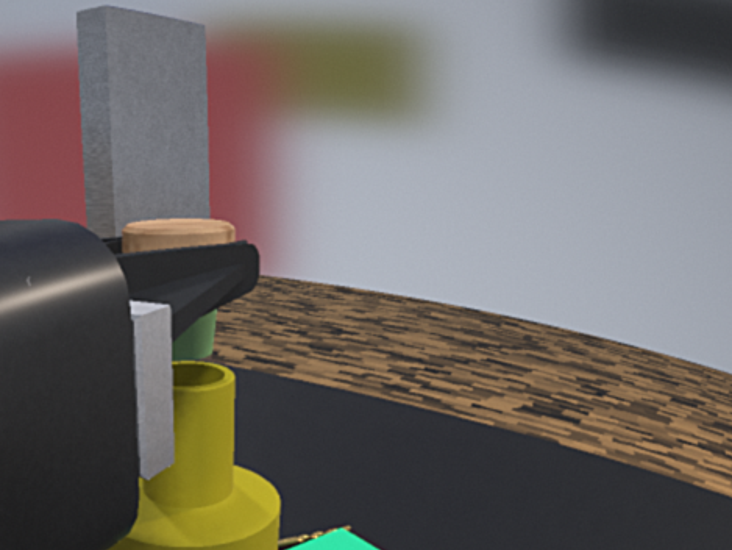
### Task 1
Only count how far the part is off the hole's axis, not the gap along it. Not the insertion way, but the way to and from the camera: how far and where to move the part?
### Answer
1.9 mm farther from the camera
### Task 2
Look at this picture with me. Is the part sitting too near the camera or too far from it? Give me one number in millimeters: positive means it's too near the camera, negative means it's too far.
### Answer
+1.9 mm
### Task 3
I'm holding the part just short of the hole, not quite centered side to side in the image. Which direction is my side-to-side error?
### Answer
Leftward.
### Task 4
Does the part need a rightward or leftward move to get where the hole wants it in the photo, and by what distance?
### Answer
Rightward, 1.1 mm
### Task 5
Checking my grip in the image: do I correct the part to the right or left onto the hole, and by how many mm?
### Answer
Right, 1.1 mm
